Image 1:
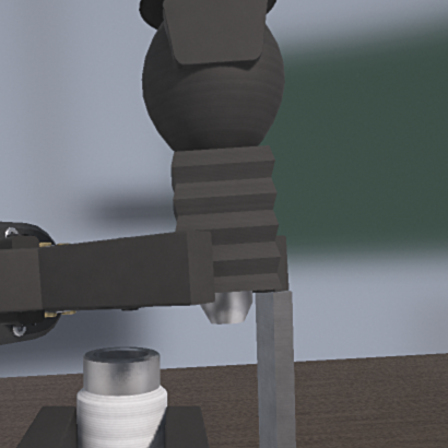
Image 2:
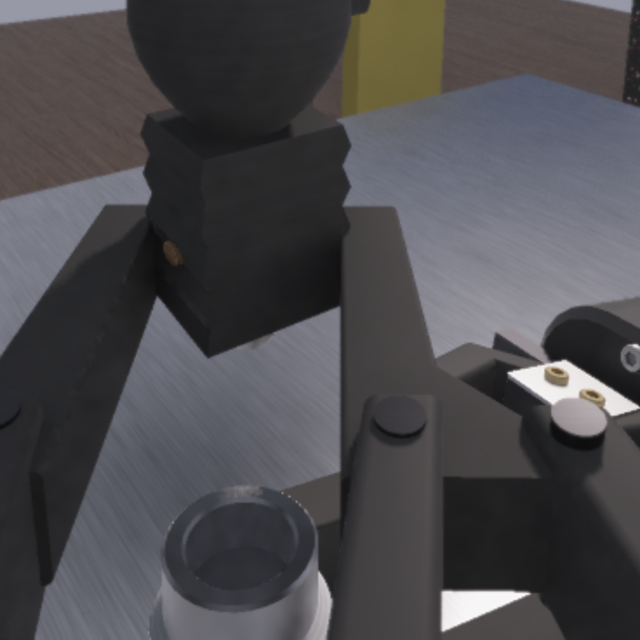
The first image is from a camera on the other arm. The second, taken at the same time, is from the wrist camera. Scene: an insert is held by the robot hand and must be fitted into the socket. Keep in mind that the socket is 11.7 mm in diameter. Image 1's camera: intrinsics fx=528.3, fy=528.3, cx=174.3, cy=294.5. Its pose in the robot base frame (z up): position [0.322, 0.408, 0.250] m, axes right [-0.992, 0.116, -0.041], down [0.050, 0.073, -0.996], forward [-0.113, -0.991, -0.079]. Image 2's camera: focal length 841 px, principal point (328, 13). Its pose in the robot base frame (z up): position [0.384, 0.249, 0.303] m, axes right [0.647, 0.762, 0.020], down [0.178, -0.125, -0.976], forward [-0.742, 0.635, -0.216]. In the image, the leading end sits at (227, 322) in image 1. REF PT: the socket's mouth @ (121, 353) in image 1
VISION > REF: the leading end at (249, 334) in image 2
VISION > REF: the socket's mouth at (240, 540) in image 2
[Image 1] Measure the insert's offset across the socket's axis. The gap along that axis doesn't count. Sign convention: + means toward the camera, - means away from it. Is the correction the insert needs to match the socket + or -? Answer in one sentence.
The correction is -.
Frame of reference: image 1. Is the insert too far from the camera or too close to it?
Too close to the camera, by 13.2 mm.
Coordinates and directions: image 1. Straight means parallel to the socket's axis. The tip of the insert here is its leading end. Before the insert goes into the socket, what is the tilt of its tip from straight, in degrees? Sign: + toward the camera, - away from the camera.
+2.5°
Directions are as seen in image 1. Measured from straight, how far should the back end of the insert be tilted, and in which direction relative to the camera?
2.5°, toward the camera
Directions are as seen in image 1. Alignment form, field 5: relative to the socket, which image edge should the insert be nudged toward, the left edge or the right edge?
Left edge
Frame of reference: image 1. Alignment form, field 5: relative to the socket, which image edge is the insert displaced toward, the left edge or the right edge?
Right edge
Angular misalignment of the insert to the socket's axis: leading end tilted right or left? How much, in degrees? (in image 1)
3.5 degrees right
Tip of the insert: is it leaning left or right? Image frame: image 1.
Right.
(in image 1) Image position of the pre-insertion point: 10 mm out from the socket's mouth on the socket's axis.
(121, 308)
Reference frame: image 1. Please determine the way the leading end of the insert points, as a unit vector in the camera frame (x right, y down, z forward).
[0.07, 1.00, 0.04]
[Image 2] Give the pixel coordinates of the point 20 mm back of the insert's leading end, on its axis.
(245, 200)
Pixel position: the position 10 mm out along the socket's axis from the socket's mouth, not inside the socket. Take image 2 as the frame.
(238, 457)
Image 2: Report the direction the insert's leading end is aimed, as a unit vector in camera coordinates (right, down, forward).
[0.00, 0.97, 0.26]
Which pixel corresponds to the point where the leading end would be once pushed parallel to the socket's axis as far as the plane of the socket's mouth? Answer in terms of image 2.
(250, 391)
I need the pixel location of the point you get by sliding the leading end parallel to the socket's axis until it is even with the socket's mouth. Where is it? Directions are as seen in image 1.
(227, 365)
